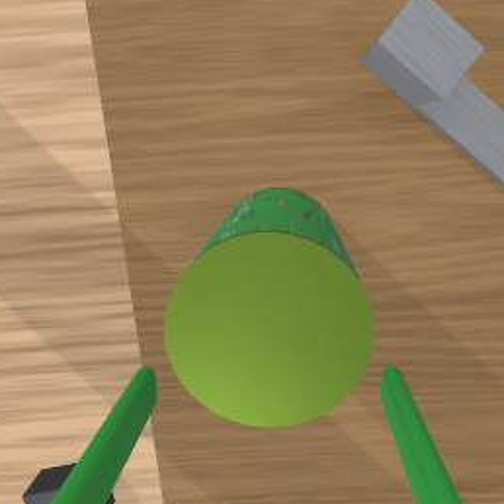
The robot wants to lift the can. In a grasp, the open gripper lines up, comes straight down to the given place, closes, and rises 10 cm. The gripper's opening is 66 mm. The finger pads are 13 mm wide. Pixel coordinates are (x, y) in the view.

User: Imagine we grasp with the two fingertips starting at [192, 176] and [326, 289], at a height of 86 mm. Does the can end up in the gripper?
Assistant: No
